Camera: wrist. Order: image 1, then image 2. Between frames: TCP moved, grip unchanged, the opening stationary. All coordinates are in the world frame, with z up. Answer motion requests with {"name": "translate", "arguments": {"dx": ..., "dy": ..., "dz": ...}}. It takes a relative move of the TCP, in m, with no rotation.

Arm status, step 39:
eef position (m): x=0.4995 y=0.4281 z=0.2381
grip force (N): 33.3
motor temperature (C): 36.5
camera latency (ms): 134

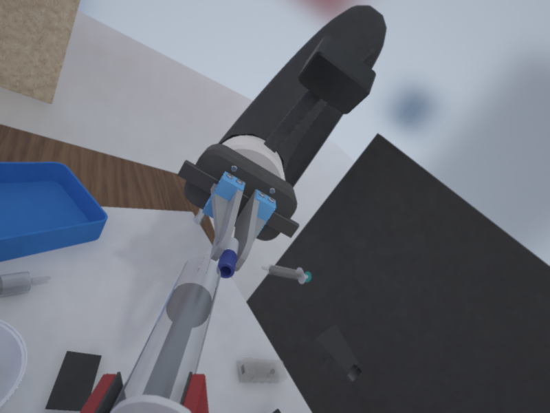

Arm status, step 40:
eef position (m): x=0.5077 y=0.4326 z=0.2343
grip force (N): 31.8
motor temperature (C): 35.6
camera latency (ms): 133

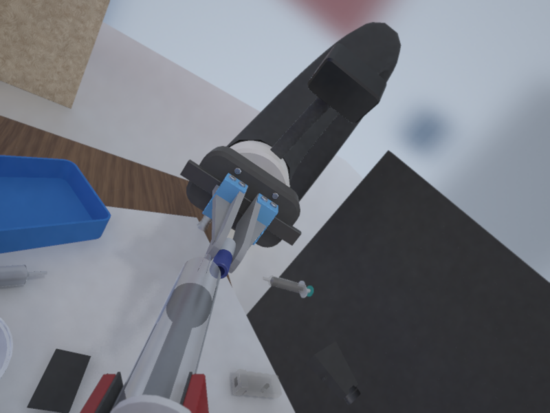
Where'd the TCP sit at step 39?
x=0.4995 y=0.4281 z=0.2381
